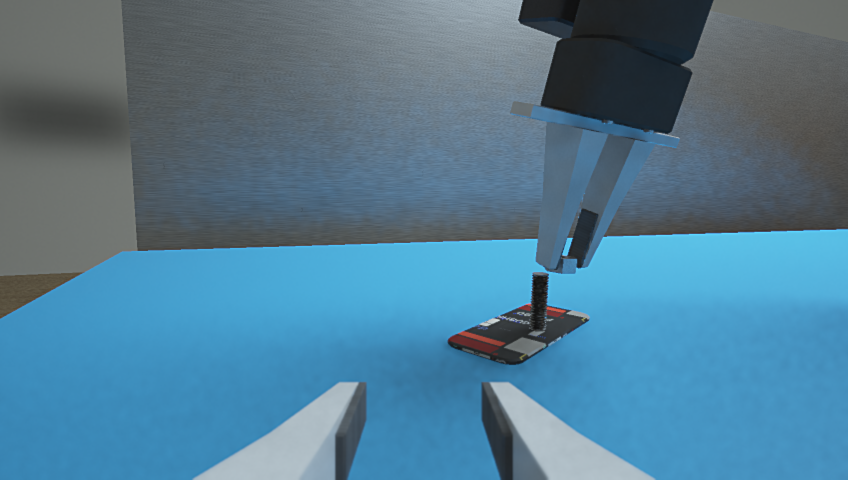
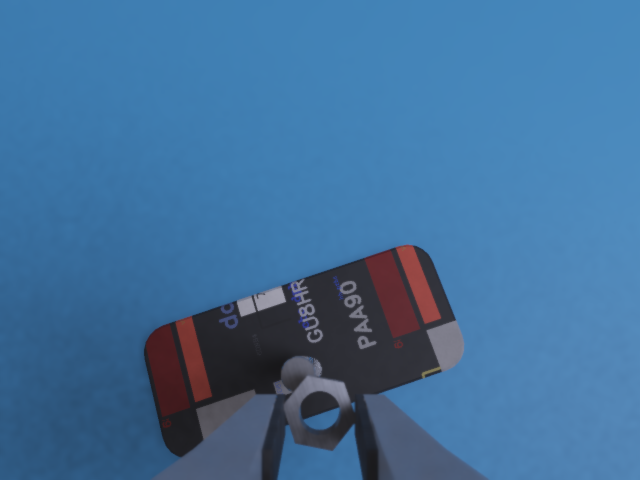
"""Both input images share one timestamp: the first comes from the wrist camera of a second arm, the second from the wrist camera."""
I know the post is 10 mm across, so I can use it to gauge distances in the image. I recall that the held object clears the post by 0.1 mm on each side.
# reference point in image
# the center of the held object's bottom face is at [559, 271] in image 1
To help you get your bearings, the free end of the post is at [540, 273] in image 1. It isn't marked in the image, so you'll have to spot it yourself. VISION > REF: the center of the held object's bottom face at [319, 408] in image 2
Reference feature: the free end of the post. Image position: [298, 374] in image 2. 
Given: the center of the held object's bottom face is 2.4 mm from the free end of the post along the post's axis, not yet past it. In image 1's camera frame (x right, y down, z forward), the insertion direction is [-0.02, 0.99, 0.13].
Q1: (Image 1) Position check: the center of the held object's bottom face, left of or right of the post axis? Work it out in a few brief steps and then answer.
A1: Leading end at [559, 271], post at [540, 273]
Gap along the axis ≈ 2.4 mm
Pushed straight on, it lands at [559, 275]
Its miss has a component of 18.8 px right
Scale that way ≈ 1.8 px/mm
Offset = 18.8 / 1.8 = 10.4 mm
So: Right
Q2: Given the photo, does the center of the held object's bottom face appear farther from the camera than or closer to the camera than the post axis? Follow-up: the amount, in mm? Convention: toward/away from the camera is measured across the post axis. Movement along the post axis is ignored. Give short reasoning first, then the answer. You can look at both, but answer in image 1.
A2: Leading end at [559, 271], post at [540, 273]
Gap along the axis ≈ 2.4 mm
Pushed straight on, it lands at [559, 275]
Its miss has a component of 0.4 px closer to the camera
Scale that way ≈ 0.34 px/mm
Offset = 0.4 / 0.34 = 1.2 mm
So: Closer, 1.2 mm
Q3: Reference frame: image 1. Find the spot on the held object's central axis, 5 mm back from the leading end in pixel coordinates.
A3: [560, 262]
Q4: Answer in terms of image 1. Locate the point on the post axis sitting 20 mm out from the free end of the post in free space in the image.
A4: [542, 239]
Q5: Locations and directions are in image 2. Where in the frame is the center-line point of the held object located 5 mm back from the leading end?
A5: [319, 411]
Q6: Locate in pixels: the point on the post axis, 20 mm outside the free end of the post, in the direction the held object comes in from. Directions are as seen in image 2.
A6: [289, 377]
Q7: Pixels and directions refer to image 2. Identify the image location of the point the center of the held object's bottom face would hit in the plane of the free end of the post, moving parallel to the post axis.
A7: [320, 407]
